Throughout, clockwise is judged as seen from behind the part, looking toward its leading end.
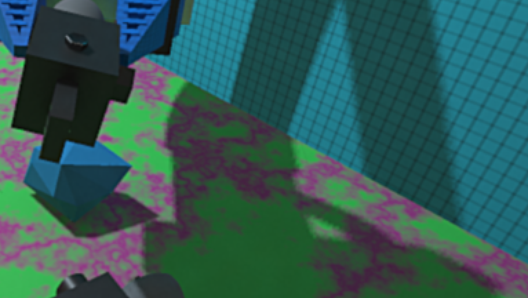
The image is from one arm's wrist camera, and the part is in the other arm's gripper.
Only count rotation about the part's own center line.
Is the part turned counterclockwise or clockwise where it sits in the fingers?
counterclockwise

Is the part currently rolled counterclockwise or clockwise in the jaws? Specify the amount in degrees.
10 degrees counterclockwise
